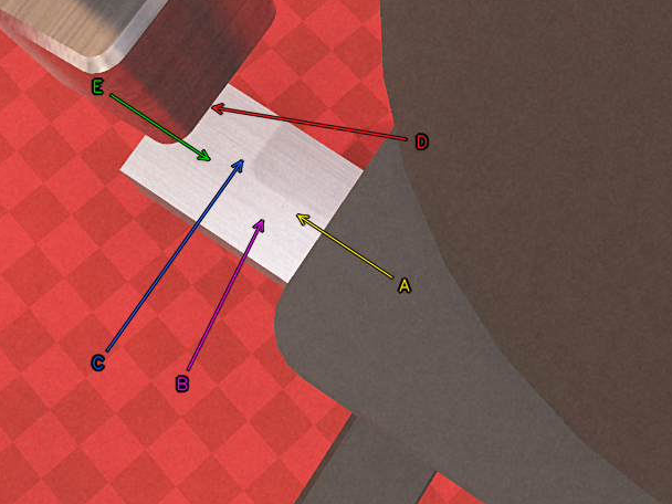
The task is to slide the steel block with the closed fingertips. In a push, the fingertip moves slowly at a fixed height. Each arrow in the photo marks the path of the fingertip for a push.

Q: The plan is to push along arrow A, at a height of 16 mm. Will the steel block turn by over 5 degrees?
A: No.

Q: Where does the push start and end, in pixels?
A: From (392, 277) to (298, 215)
